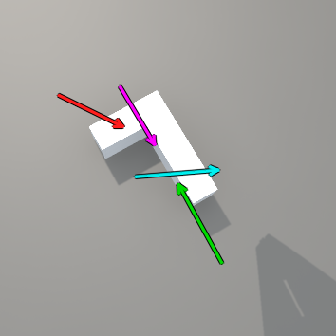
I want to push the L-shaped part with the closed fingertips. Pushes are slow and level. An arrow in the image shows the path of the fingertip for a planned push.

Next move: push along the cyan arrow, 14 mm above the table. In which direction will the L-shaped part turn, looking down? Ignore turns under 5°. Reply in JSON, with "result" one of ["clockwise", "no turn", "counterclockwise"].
{"result": "counterclockwise"}
